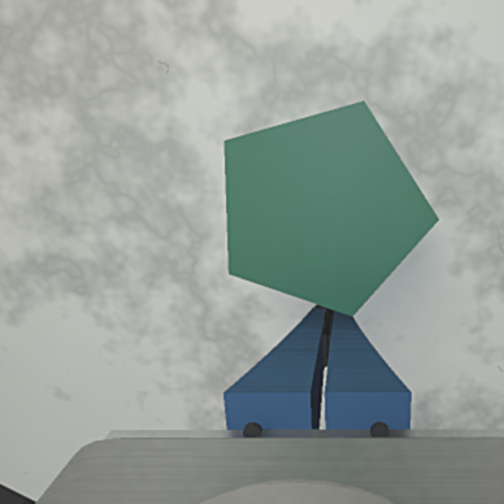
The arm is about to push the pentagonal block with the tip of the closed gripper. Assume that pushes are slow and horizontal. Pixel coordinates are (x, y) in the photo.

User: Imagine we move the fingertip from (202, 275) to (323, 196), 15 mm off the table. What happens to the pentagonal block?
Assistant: It slides along with almost no turn.
